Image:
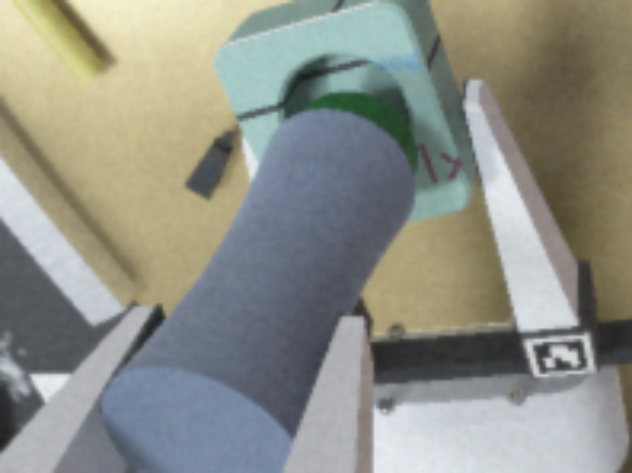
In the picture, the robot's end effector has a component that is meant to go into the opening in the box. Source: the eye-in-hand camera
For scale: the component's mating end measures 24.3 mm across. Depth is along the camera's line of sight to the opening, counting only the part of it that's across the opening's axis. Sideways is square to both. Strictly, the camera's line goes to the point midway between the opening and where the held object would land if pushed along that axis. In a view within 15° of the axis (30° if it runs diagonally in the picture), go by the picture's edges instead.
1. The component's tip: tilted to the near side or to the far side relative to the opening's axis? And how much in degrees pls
2° to the near side

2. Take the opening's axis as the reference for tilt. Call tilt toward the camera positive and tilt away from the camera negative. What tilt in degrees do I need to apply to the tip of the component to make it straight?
-2°

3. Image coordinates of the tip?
x=356, y=146

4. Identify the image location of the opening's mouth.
x=344, y=117

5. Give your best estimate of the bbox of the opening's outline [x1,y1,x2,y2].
[281, 57, 408, 172]

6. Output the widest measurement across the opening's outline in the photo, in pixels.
130

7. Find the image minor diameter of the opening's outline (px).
111

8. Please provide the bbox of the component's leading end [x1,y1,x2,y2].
[298, 91, 416, 198]

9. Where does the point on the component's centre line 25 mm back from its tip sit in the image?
x=314, y=223

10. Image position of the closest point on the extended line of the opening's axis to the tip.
x=339, y=126

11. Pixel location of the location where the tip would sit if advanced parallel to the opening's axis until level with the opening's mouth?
x=360, y=137
